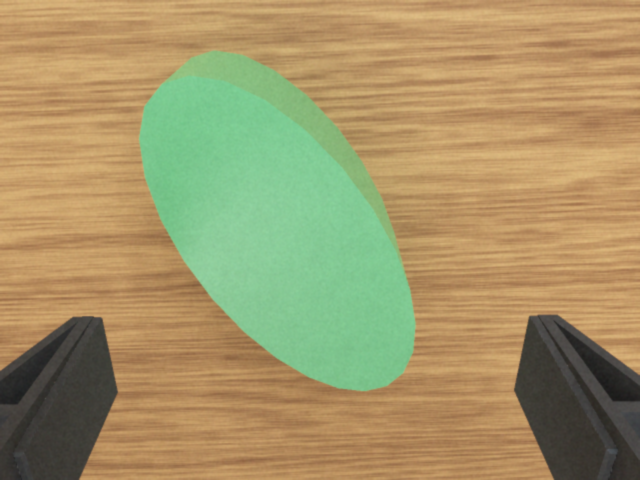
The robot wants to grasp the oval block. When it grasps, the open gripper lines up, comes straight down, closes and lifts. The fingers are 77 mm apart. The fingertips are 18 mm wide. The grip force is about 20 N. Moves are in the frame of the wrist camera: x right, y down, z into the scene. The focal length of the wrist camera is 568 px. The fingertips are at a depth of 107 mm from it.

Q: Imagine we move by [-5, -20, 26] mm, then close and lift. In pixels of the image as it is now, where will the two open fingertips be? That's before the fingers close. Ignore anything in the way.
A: [128, 248] and [458, 247]

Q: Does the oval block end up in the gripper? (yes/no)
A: yes

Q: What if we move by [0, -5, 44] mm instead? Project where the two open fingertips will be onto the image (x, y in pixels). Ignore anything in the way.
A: [172, 303] and [461, 302]
